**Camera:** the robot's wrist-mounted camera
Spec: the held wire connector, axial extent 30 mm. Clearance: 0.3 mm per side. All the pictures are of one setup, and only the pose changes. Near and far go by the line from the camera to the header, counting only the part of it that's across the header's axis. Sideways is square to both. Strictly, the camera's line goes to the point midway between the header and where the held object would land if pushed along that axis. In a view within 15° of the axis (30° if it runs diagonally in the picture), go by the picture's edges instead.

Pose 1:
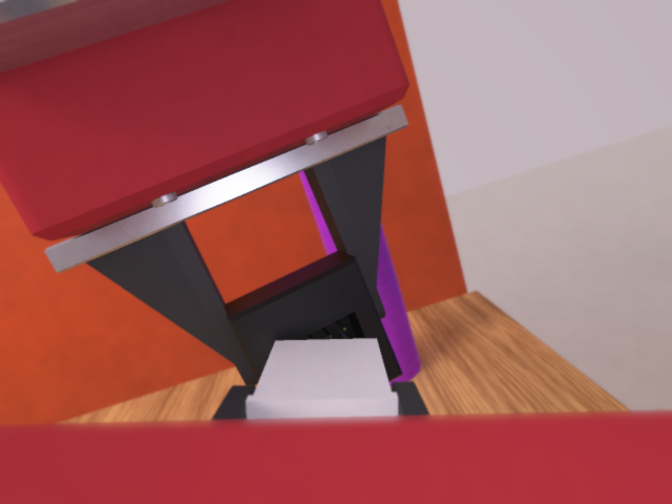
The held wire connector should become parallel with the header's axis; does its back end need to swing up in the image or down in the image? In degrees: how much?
up, 1°
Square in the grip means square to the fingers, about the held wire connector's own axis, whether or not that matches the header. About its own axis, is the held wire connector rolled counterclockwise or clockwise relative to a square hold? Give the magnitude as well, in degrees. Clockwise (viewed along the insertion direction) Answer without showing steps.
0°
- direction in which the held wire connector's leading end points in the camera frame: [0.00, -0.14, 0.99]

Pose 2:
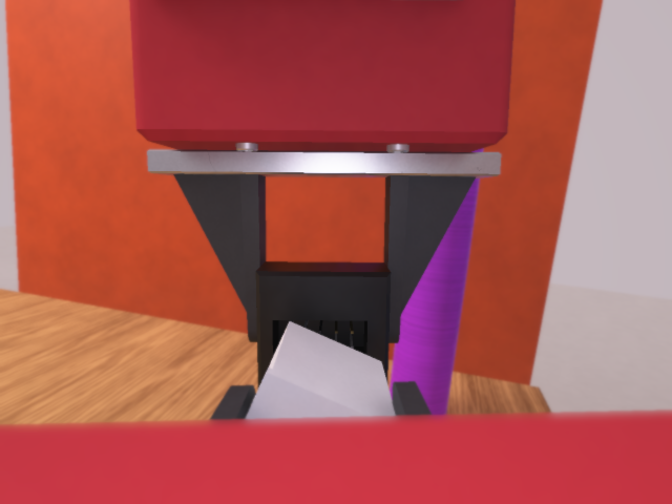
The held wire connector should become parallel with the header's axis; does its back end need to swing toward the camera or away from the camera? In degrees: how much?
0°
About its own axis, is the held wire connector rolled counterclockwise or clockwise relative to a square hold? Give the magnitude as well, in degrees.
clockwise, 26°
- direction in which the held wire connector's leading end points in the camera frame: [0.00, -0.14, 0.99]

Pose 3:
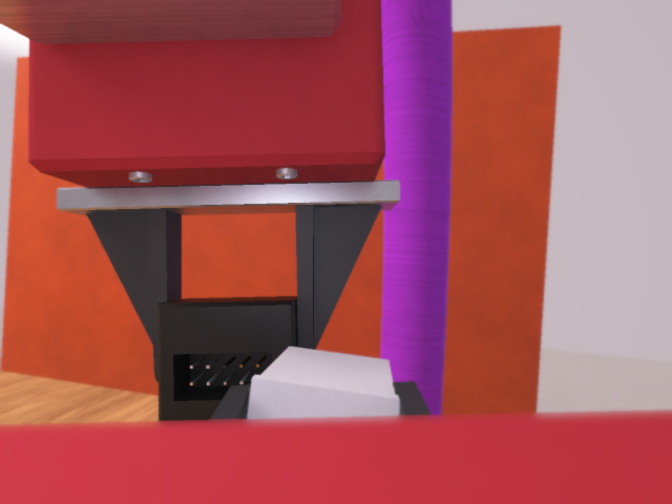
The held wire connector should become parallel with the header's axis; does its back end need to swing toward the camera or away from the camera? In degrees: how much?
toward, 2°
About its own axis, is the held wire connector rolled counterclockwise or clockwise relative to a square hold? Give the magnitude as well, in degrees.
clockwise, 8°
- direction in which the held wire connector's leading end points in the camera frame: [0.08, 0.03, 1.00]

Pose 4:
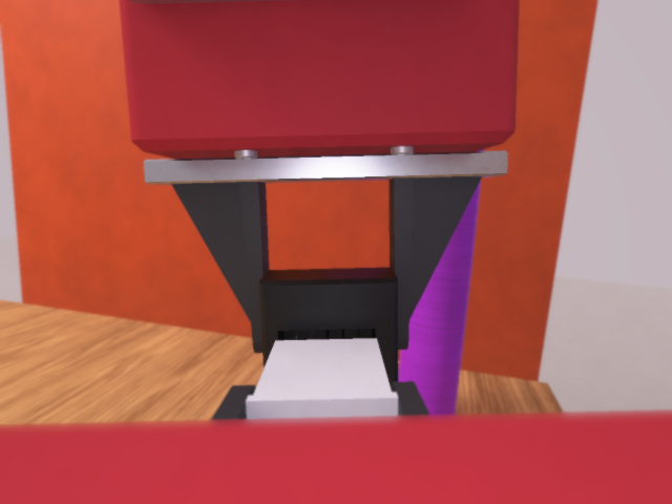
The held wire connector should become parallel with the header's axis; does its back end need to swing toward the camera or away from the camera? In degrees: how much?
0°
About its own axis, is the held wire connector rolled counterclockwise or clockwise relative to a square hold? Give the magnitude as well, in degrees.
0°
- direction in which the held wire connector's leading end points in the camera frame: [0.00, -0.14, 0.99]

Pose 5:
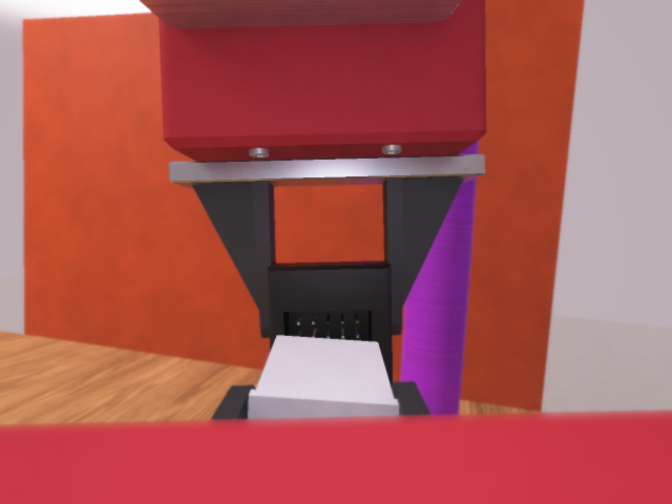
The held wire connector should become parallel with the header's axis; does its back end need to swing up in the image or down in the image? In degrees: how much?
up, 6°
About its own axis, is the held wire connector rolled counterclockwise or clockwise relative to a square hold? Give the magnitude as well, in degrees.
clockwise, 6°
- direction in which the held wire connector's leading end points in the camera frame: [-0.01, -0.15, 0.99]

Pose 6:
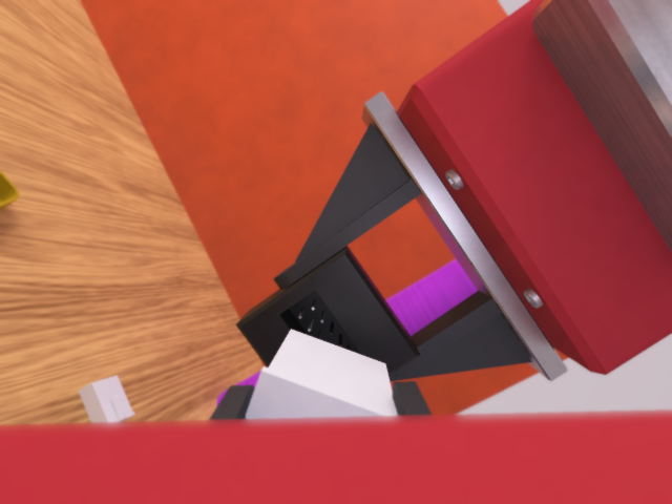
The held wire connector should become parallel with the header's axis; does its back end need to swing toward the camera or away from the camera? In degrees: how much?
away, 2°
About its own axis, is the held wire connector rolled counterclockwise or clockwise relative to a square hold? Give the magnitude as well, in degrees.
clockwise, 21°
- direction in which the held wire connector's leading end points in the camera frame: [0.04, -0.07, 1.00]

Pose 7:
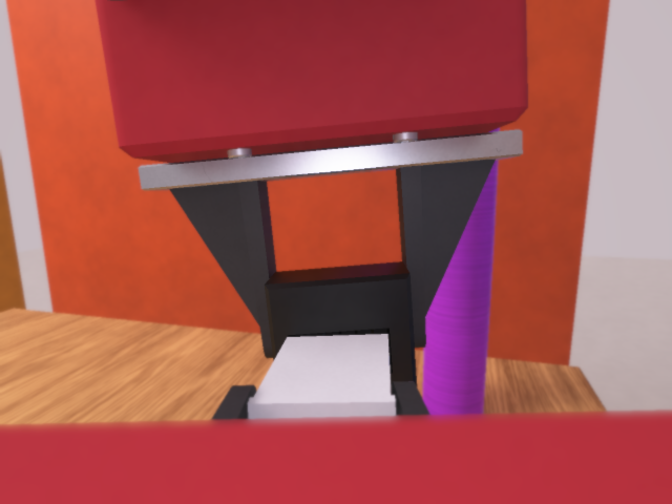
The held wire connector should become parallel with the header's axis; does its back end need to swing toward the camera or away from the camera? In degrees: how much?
toward, 2°
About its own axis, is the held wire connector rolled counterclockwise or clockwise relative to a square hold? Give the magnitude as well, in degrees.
counterclockwise, 3°
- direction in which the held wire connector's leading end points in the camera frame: [0.11, -0.19, 0.98]

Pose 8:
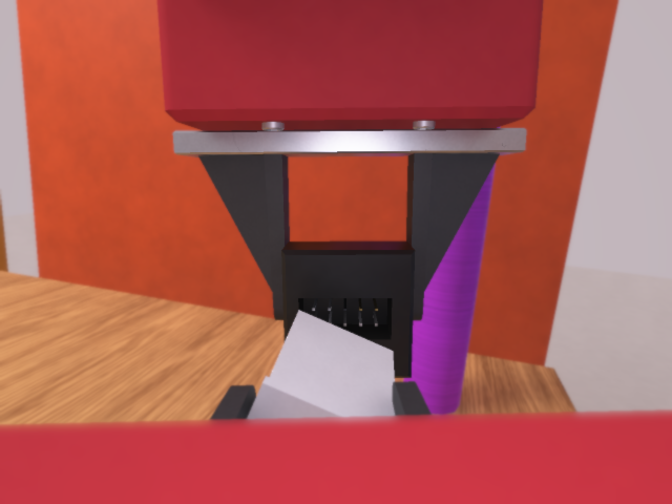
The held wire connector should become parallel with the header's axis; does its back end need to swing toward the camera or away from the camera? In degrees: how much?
toward, 7°
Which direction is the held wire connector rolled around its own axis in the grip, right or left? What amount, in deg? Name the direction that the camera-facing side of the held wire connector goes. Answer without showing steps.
right, 25°
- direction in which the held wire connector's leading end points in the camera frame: [0.10, -0.29, 0.95]
